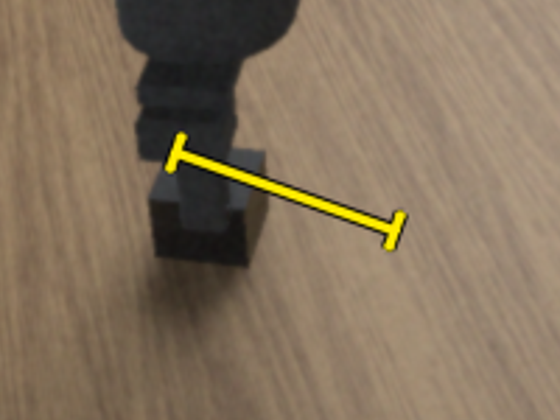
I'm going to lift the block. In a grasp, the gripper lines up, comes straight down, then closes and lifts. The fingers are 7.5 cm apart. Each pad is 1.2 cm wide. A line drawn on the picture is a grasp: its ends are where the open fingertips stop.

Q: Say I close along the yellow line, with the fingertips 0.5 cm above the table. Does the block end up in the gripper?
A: No
